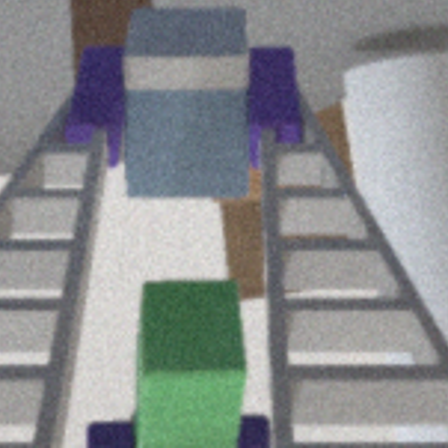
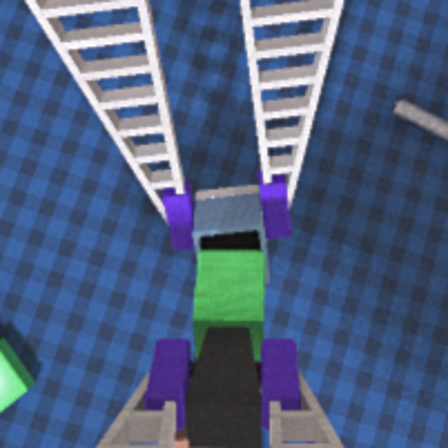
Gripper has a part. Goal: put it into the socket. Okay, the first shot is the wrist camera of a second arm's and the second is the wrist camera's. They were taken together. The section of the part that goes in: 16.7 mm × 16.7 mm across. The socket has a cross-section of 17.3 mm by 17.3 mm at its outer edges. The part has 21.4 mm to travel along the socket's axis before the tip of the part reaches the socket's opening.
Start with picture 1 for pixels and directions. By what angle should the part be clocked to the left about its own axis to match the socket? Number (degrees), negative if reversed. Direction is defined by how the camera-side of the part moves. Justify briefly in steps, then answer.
Across its tip, its midline runs from (145, 324) to (241, 322)
Matched to the socket, that would run from (145, 319) to (241, 326)
So it's rolled about 6° to the right
Answer: 6
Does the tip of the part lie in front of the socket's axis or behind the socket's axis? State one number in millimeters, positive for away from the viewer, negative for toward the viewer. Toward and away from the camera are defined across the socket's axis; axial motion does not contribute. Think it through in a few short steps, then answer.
Picture 1: tip at (193, 323), socket at (188, 164)
Picture 2: tip at (232, 270), socket at (232, 258)
Let g be the gap along the axis, d the offset away from picture 1's camera, and s the offset to the right in picture 1
s ≈ 0.7 mm
In picture 1 it looks 24.0 mm out along the axis: 0.87 g - 0.49 d = 24.0
In picture 2 it looks 2.9 mm out along the axis: 0.55 g + 0.83 d - 0.05 s = 2.9
Solving: g = 21.5 mm, d = -10.7 mm
Answer: -10.7
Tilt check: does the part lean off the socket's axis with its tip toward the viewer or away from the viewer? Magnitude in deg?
toward, 19 degrees
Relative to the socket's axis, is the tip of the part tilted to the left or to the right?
right
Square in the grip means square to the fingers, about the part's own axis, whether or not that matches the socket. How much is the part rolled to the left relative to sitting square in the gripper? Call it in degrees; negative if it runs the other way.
0
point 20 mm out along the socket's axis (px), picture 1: (189, 273)
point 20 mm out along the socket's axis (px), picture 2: (233, 301)
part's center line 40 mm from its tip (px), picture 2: (224, 419)
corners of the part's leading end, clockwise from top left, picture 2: (200, 250), (263, 251), (263, 289), (203, 287)
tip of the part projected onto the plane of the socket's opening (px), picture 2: (231, 226)
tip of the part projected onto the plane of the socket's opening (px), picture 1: (192, 200)
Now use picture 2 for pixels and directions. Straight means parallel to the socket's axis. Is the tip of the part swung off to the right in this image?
Yes.
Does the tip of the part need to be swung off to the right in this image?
No.
